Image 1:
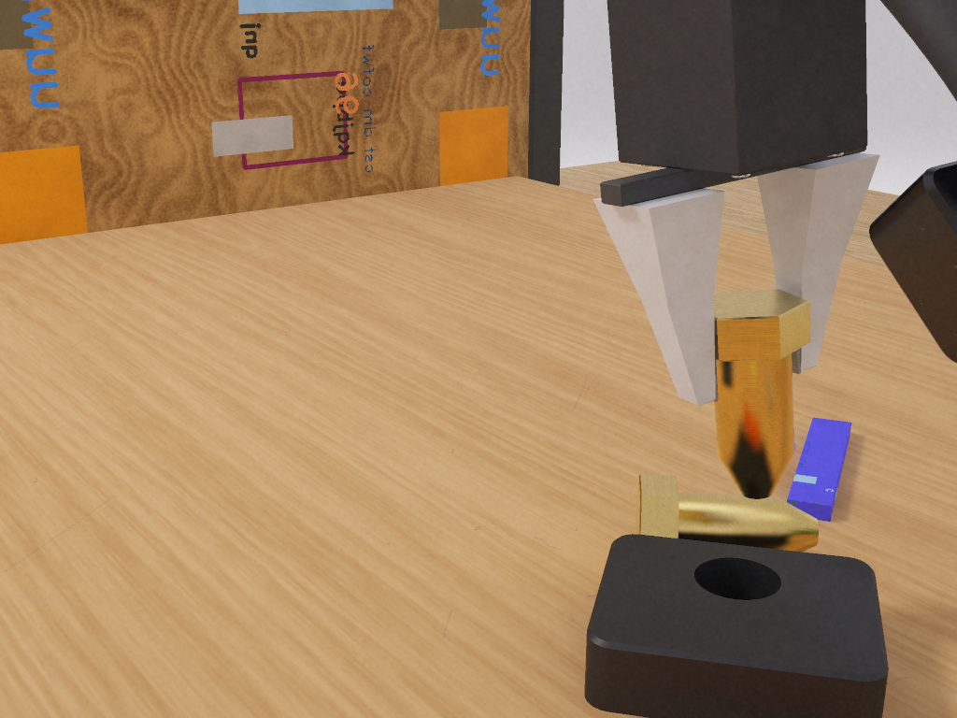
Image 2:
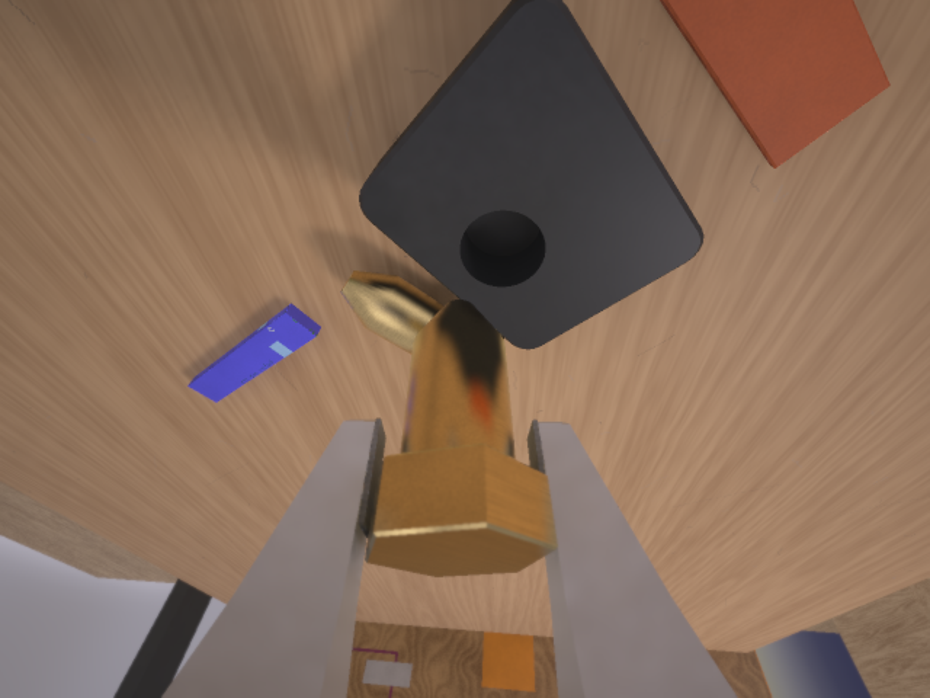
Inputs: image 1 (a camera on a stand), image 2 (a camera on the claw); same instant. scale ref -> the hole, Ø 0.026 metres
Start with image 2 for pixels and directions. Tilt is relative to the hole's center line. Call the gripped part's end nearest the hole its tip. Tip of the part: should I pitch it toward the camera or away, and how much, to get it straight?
Away, 4.6°
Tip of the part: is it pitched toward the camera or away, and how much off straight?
Toward, 4.6°
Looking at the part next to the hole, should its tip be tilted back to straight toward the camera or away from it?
Its tip should be tilted back away from the camera.
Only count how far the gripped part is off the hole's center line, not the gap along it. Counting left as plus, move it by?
-10.8 mm
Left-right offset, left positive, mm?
10.8 mm
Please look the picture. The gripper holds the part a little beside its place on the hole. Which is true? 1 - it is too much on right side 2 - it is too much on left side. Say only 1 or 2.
2
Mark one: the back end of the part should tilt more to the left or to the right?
left
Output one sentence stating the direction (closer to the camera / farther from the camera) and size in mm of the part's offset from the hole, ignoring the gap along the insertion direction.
The part is 5.8 mm farther from the camera.
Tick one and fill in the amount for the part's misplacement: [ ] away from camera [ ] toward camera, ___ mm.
Away from camera, 5.8 mm
